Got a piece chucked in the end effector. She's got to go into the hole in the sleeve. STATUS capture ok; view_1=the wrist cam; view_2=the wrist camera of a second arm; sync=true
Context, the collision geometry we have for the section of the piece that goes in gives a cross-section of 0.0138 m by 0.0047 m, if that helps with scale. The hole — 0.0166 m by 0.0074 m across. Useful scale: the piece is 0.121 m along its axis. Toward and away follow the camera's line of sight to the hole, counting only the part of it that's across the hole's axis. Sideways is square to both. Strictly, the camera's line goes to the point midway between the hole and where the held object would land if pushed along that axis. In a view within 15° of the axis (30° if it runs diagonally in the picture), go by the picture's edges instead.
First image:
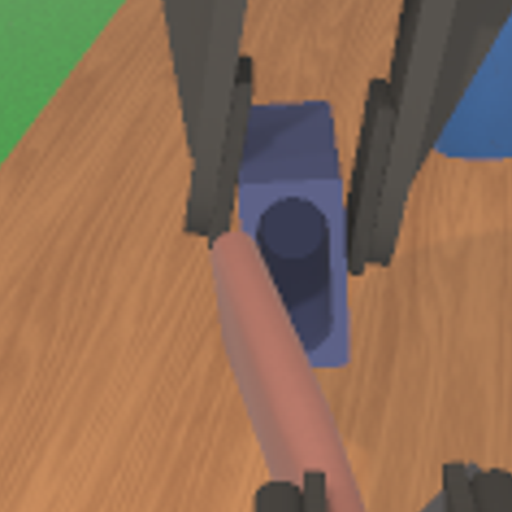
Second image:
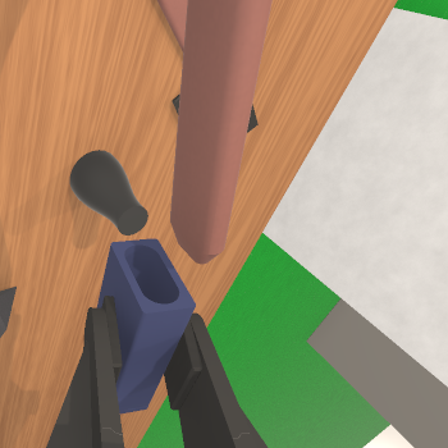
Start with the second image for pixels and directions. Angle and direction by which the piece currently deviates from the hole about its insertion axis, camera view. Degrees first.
4° counterclockwise

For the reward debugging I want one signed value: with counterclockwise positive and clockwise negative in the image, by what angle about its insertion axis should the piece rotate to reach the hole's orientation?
-4°

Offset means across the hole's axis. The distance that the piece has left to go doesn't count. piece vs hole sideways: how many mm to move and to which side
6.0 mm, left

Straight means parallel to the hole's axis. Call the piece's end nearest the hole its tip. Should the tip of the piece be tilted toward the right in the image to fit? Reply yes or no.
no

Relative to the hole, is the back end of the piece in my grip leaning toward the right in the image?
No
